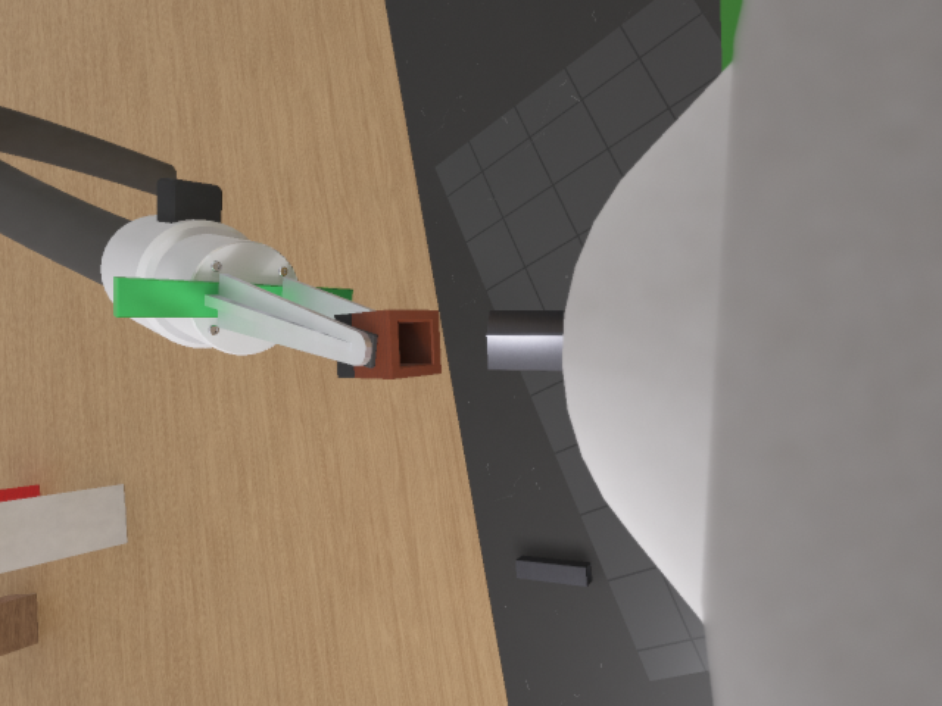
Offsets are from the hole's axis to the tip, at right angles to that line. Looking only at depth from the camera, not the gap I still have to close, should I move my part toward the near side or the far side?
Toward the near side.
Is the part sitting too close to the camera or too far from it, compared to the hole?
Too far
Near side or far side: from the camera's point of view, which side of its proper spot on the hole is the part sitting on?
Far side
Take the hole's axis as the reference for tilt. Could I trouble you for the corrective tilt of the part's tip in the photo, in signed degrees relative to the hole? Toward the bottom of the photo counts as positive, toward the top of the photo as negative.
+2.8°
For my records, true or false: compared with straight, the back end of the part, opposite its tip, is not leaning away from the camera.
False
